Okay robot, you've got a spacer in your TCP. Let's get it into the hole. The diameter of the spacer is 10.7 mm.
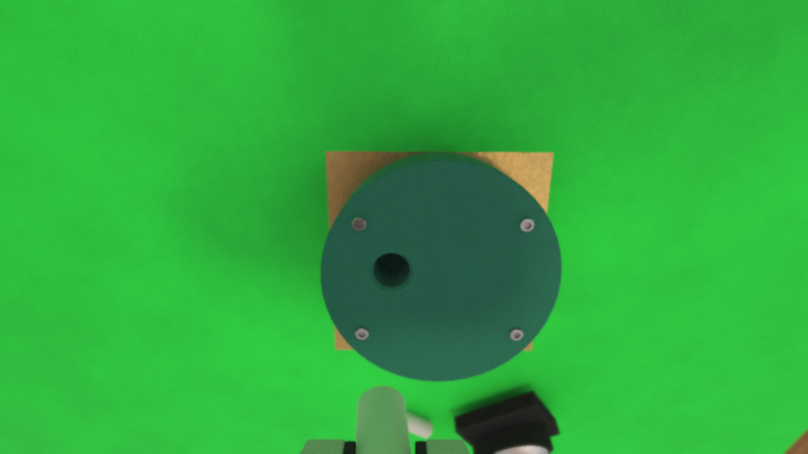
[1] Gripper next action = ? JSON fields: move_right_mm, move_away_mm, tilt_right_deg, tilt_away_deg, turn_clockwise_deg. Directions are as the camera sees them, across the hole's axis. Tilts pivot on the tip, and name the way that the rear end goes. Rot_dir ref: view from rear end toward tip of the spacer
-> {"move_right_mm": 0.0, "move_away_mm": -6.1, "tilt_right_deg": -5, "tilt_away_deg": 0, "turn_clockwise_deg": 0}
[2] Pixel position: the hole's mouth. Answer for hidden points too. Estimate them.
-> (391, 271)
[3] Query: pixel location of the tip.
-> (381, 406)
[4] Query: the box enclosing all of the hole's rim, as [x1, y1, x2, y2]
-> [372, 254, 409, 288]
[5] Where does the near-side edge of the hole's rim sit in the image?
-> (392, 254)
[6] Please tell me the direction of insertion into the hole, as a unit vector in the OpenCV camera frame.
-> [0.00, -0.29, 0.96]
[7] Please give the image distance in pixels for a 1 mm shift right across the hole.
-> 2.8
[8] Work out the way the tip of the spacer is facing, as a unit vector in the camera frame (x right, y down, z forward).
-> [-0.08, -0.29, 0.95]
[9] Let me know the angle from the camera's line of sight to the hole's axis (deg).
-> 23.1
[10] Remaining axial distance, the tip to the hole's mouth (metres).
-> 0.0613 m
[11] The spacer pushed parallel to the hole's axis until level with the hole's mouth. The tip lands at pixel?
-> (390, 286)
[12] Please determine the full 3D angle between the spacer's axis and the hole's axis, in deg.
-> 4.6
